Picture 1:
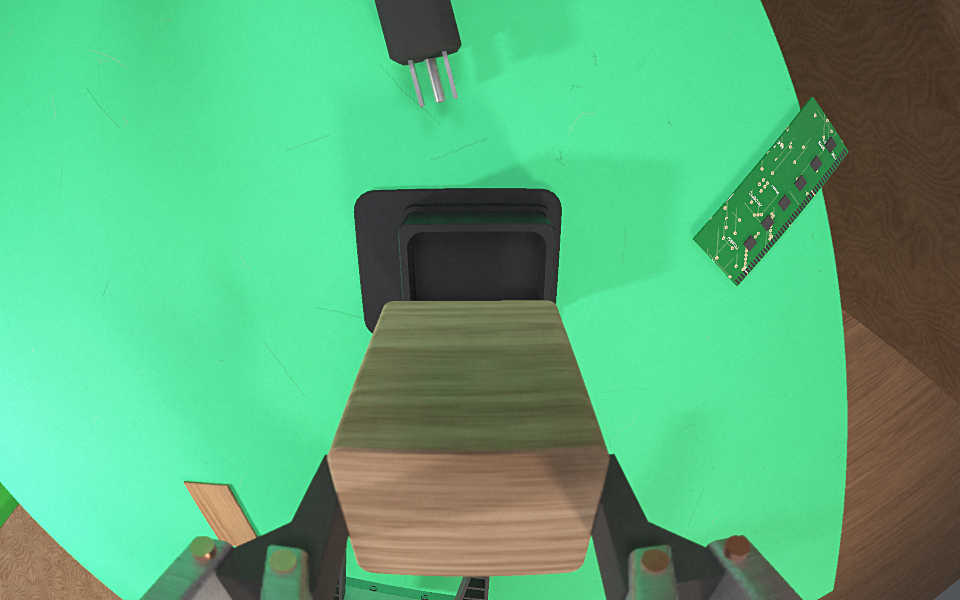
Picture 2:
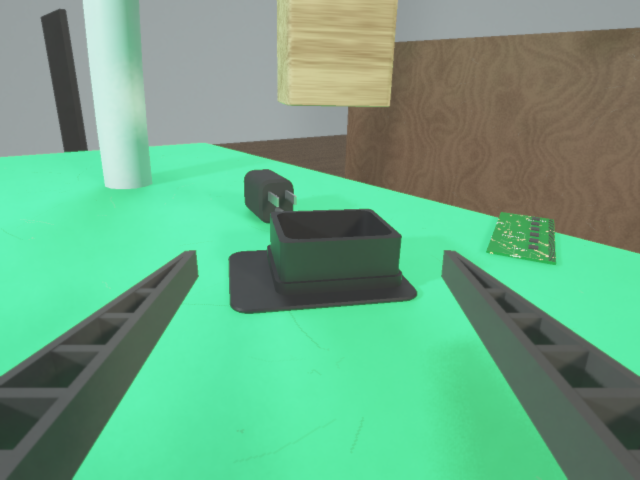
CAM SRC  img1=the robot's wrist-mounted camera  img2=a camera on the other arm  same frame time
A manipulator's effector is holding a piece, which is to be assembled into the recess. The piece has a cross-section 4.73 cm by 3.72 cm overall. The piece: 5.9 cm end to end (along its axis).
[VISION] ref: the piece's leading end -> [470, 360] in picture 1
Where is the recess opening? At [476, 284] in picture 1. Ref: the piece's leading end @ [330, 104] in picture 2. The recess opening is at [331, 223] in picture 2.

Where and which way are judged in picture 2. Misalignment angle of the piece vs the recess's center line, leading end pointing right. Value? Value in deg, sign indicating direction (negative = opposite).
0

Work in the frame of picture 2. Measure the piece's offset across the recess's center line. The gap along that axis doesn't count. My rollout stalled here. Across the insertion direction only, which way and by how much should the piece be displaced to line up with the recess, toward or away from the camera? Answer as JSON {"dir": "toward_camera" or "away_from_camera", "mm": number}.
{"dir": "toward_camera", "mm": 0.9}

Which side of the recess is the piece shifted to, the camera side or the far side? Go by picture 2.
The far side, 0.9 mm.

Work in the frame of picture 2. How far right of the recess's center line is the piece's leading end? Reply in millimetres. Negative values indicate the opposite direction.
-2.6

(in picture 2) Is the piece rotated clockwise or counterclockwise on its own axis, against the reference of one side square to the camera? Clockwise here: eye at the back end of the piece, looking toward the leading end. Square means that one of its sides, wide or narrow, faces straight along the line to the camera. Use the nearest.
Counterclockwise
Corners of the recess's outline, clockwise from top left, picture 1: [406, 232], [547, 231], [541, 333], [412, 333]
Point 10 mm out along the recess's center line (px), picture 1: [477, 295]
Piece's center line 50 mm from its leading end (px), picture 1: [469, 491]
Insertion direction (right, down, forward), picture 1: [-0.01, -0.41, 0.91]
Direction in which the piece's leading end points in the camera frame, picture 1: [-0.01, -0.41, 0.91]
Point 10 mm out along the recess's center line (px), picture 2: [332, 204]
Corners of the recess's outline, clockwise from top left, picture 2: [275, 212], [368, 209], [395, 234], [286, 239]
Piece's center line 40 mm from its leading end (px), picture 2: [333, 10]
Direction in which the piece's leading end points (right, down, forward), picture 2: [-0.02, 0.94, 0.35]
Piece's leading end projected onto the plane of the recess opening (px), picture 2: [326, 222]
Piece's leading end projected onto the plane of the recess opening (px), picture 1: [471, 281]
